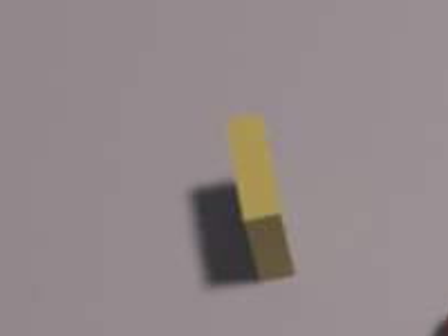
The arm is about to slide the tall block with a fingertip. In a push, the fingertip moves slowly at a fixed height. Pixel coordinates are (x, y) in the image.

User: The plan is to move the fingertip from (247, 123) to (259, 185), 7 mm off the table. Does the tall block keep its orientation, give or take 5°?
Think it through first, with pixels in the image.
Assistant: In the image, it goes mostly down.
The center of mass is at (261, 199). Projected to the push's height, it's at (267, 224).
The push's line passes through the center of mass.
Pushing down, through the center of mass, slides it with almost no turn.
Answer: Yes.
